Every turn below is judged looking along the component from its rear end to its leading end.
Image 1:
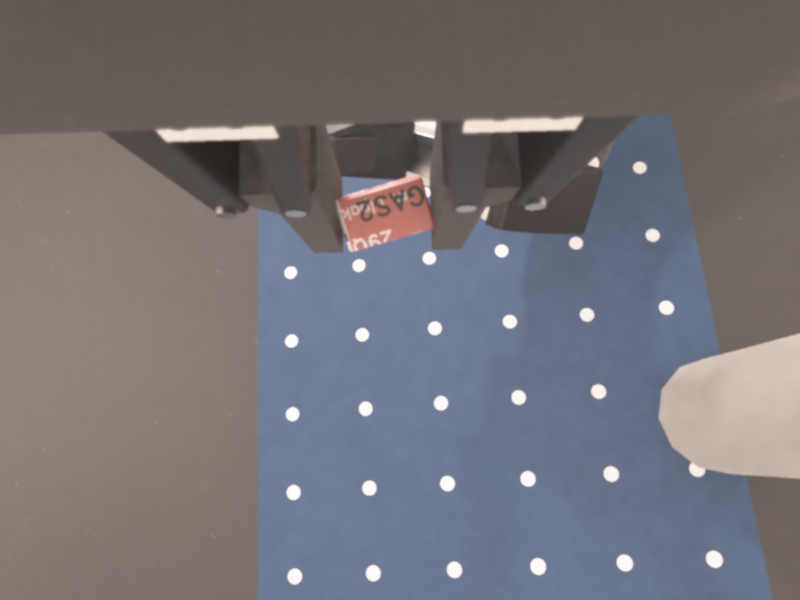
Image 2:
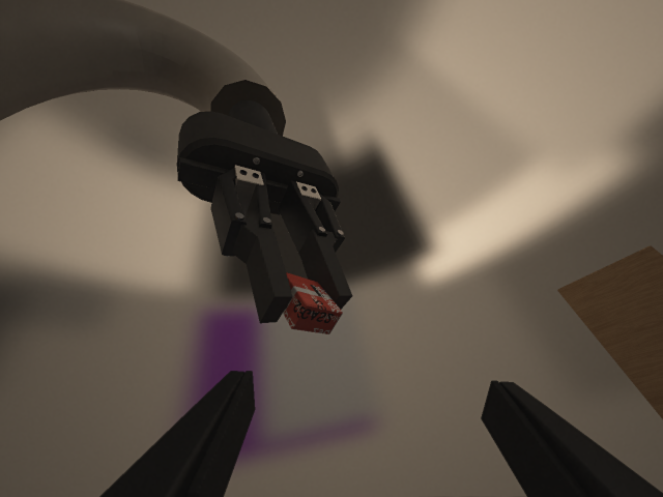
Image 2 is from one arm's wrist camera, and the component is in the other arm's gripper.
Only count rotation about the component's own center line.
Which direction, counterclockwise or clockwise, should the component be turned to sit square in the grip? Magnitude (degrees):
15° clockwise
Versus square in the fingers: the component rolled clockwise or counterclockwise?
Counterclockwise
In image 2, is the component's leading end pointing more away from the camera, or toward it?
Toward
